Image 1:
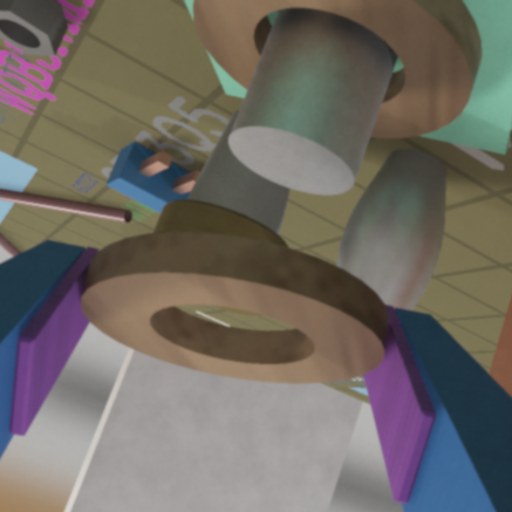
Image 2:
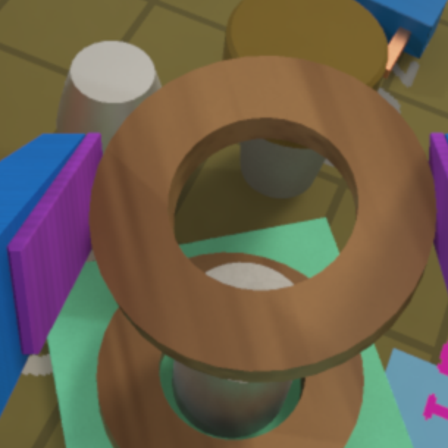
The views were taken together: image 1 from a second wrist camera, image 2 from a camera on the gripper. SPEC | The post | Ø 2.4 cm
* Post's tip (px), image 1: (290, 162)
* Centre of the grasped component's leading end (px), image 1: (238, 301)
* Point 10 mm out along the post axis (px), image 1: (272, 212)
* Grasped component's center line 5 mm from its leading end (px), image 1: (234, 326)
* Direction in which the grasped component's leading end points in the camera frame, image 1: [0.15, -0.93, 0.34]
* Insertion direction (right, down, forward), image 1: [0.33, -0.92, 0.21]
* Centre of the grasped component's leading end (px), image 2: (265, 218)
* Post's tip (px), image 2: (245, 320)
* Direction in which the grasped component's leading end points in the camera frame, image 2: [0.00, 0.45, 0.89]
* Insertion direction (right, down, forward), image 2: [-0.17, 0.57, 0.80]
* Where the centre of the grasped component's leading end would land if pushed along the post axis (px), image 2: (247, 293)
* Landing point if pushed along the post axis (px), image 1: (286, 173)
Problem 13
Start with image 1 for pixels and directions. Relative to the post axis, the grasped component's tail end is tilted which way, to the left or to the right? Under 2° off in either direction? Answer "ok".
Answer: Right
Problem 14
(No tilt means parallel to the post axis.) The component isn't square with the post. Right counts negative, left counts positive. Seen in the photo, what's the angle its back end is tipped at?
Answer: -9°
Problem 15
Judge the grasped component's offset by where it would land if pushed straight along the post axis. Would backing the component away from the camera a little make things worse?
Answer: Yes
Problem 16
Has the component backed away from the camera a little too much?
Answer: Yes
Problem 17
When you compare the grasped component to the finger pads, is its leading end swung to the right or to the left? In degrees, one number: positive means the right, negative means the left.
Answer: 0
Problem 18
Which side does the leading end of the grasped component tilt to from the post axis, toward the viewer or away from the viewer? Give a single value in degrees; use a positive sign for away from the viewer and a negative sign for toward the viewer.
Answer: 9
